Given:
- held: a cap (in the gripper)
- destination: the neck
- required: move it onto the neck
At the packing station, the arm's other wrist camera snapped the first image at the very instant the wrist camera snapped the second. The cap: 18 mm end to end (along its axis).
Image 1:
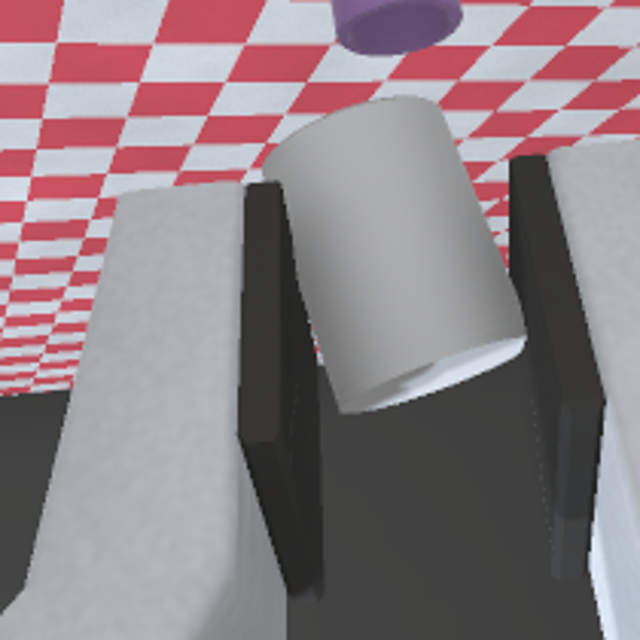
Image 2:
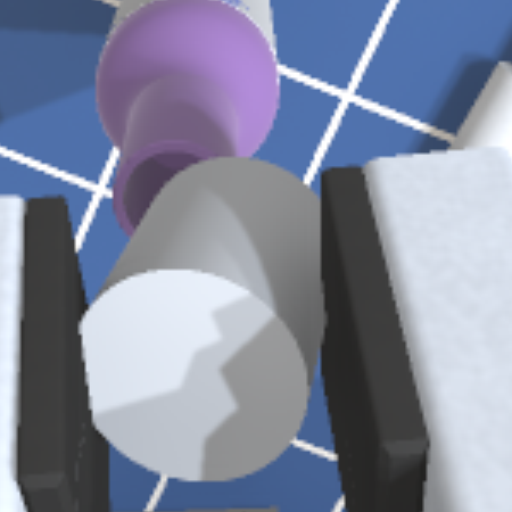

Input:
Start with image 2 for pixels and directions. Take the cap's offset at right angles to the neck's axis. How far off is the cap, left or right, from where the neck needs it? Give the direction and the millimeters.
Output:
5 mm right

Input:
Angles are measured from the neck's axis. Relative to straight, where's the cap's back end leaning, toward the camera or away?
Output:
It's leaning away from the camera.

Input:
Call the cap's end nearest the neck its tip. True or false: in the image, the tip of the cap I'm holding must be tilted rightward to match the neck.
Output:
False
